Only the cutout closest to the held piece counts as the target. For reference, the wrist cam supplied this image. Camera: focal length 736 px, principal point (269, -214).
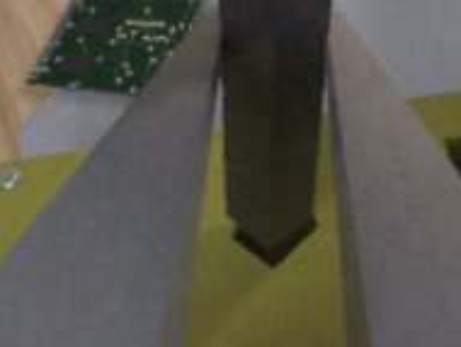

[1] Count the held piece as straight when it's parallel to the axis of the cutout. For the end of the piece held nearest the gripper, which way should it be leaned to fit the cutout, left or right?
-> left

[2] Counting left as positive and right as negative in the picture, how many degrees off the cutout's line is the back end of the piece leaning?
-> -19°

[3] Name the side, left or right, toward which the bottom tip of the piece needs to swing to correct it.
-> right

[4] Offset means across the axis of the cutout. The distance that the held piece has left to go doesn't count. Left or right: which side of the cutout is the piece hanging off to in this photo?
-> right

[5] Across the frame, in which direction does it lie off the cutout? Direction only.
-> right

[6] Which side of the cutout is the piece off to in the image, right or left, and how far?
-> Right, 1.0 mm

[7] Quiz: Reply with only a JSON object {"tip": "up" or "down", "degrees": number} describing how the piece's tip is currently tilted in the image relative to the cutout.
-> {"tip": "down", "degrees": 2}
